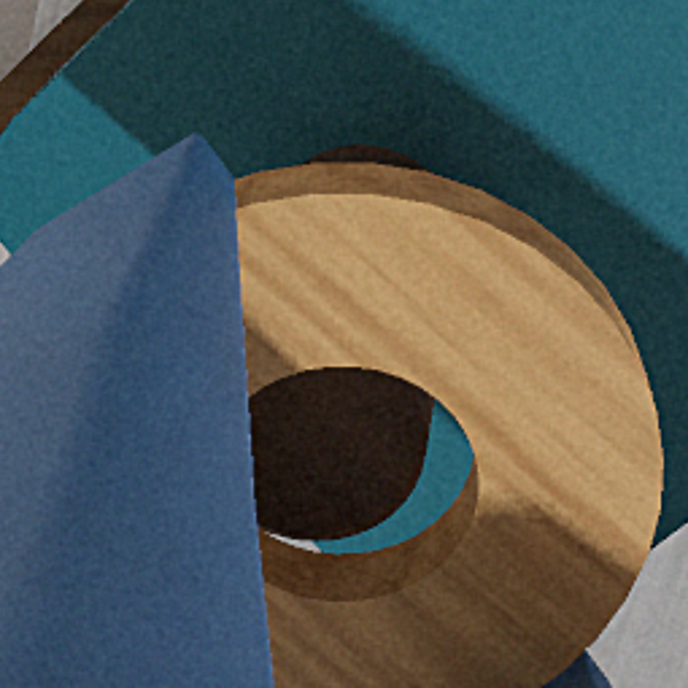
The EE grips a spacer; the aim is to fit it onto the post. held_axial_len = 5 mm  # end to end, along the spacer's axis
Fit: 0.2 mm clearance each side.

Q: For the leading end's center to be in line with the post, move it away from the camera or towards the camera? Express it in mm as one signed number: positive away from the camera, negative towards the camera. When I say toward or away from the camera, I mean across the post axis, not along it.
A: 3.8
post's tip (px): (300, 449)
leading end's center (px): (343, 442)
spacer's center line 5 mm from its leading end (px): (341, 485)
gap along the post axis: 3.0 mm
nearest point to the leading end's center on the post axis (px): (293, 473)
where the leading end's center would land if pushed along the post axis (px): (349, 420)
